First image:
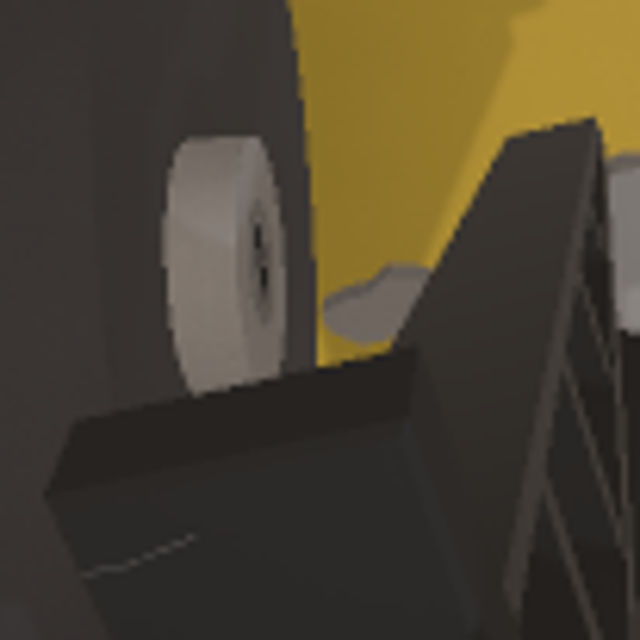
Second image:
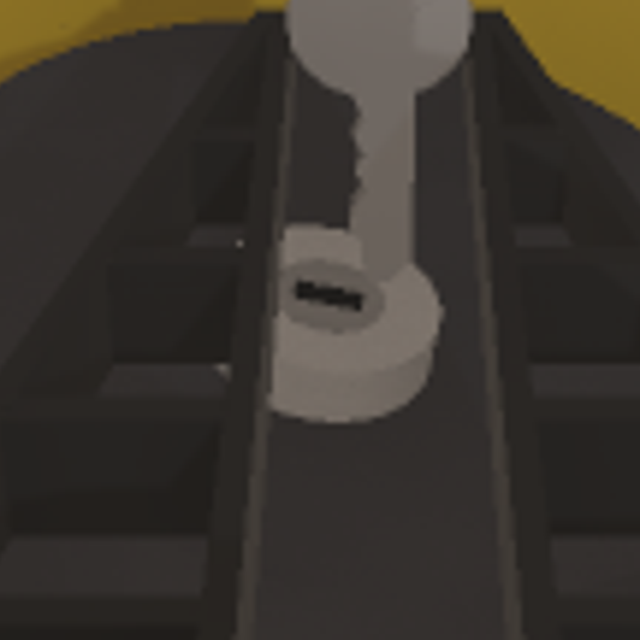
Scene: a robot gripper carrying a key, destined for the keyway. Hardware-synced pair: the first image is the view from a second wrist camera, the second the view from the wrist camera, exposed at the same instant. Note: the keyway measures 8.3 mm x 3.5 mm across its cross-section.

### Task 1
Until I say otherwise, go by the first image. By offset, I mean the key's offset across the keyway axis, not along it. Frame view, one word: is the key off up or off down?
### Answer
down

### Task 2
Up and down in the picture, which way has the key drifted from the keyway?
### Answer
Down

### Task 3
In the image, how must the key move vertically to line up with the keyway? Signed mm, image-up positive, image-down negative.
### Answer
+6.0 mm

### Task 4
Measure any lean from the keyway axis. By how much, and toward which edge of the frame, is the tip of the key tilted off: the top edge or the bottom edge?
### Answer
8° toward the bottom edge

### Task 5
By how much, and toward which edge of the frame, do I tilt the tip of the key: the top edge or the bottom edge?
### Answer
8° toward the top edge

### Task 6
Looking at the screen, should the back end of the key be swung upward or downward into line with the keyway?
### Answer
downward

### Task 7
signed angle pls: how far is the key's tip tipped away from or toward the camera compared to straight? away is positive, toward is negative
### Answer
+7°
